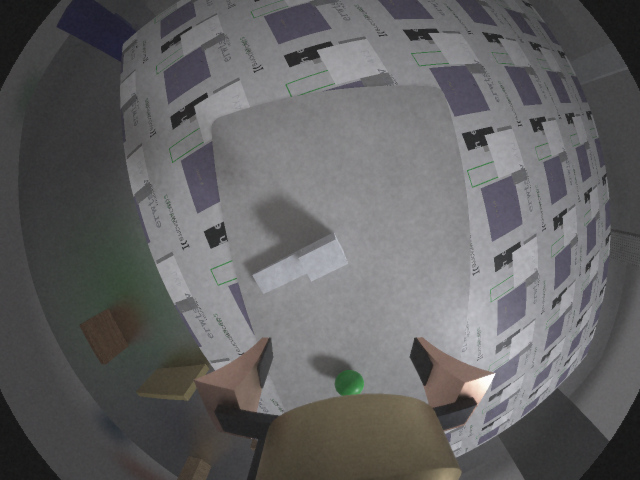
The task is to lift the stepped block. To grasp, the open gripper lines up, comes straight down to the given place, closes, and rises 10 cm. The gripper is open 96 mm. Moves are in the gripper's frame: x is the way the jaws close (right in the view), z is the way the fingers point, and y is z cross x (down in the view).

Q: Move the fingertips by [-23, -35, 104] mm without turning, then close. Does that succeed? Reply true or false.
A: true

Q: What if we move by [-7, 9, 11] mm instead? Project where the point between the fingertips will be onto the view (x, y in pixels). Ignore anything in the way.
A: [332, 351]

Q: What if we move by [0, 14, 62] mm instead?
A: [338, 322]

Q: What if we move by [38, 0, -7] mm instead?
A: [401, 354]

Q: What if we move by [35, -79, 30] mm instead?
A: [395, 228]
